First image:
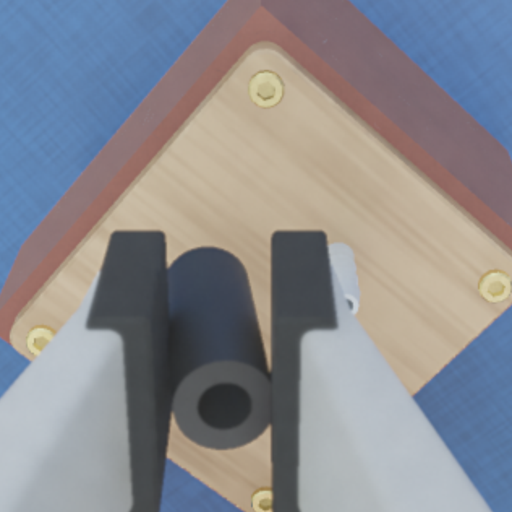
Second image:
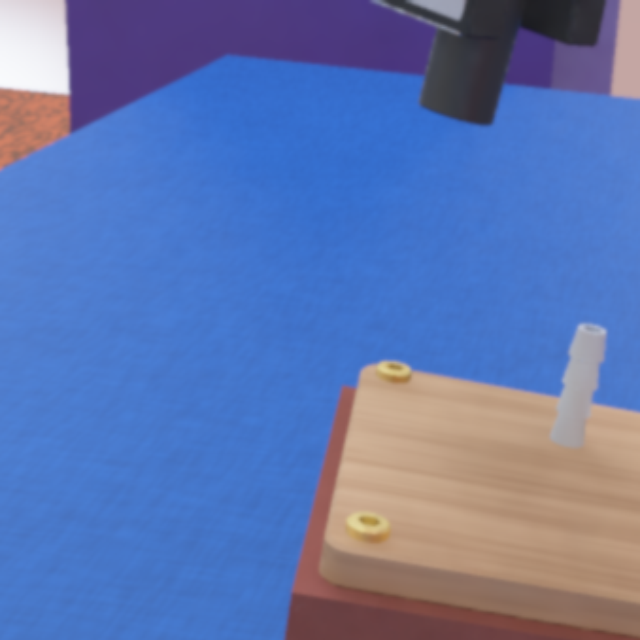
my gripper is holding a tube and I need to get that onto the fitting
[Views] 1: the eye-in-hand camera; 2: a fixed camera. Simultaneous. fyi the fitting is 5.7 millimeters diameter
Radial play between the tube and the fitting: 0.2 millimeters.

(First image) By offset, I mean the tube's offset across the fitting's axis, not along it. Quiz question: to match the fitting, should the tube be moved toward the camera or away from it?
Away from it

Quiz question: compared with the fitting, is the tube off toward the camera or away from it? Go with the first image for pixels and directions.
Toward it

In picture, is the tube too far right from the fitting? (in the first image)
No

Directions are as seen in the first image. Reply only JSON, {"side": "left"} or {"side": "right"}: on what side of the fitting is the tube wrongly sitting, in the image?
{"side": "left"}

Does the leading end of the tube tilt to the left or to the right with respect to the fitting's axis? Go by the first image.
left

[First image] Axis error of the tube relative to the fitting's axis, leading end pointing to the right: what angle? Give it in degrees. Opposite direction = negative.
-6
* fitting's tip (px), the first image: [344, 306]
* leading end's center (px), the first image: [206, 284]
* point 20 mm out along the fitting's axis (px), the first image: [353, 367]
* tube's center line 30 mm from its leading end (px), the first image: [224, 402]
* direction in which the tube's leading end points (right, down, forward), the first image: [-0.11, -0.47, 0.88]
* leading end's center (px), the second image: [455, 114]
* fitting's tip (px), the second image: [592, 329]
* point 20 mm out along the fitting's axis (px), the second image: [621, 204]
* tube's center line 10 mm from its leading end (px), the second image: [473, 46]
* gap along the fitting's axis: 0.0282 m
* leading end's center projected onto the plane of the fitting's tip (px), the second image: [422, 298]
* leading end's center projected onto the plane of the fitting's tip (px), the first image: [213, 205]

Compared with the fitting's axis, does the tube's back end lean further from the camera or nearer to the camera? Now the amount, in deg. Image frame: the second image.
further, 4°

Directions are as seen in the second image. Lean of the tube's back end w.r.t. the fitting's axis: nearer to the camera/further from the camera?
further

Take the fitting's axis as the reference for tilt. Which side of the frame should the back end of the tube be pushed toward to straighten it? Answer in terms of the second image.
Left

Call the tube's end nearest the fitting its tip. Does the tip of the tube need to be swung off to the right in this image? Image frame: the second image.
Yes.

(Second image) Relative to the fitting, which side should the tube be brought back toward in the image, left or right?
Right

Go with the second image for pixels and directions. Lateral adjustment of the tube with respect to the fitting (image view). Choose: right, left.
Right
